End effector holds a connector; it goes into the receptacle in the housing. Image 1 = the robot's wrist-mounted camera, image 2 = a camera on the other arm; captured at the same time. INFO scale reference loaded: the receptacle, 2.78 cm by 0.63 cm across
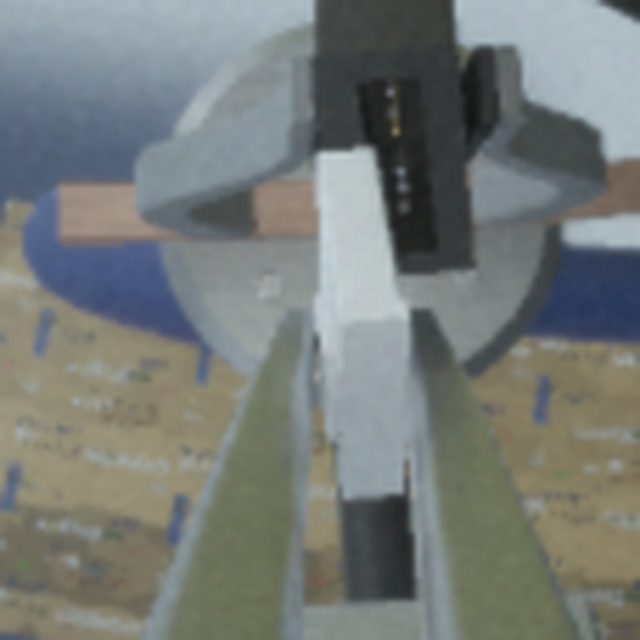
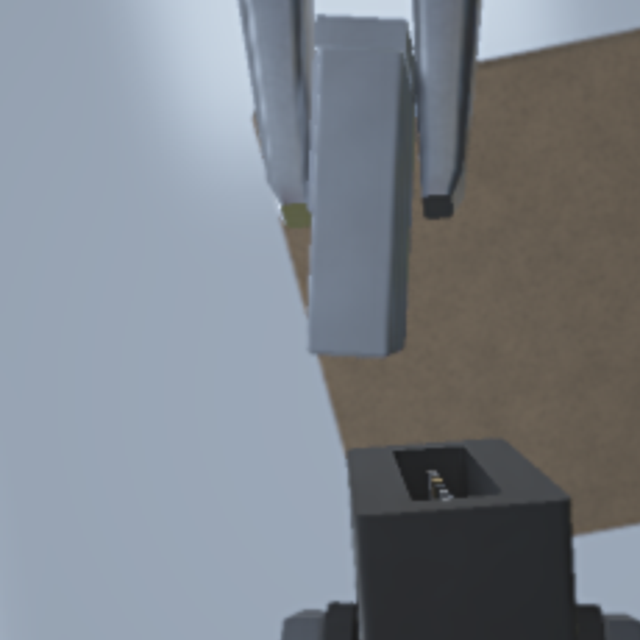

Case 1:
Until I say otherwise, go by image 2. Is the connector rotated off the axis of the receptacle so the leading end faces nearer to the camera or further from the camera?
Nearer
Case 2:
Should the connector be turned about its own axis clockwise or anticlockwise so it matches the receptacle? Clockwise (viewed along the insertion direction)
Anticlockwise
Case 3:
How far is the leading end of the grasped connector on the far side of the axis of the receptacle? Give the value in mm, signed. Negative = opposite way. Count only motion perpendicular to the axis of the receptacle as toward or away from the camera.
-0.1
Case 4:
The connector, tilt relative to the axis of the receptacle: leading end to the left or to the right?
Left
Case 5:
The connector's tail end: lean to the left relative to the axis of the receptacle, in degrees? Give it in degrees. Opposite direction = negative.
-7
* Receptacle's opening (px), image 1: (399, 171)
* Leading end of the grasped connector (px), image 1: (346, 241)
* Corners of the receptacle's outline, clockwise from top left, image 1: (355, 81), (419, 76), (438, 251), (381, 255)
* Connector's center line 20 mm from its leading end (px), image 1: (370, 396)
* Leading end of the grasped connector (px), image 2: (361, 352)
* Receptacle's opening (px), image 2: (441, 469)
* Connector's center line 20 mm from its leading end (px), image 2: (374, 88)
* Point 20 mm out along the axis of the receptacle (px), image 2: (424, 209)
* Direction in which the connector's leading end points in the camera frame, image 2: [-0.05, 1.00, 0.05]
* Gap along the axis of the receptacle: 9.5 mm
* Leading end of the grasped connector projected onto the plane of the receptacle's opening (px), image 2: (369, 475)
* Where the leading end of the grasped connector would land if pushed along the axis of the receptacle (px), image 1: (347, 174)
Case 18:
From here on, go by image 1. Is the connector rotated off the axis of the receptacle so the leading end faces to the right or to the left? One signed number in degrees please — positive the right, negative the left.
-6
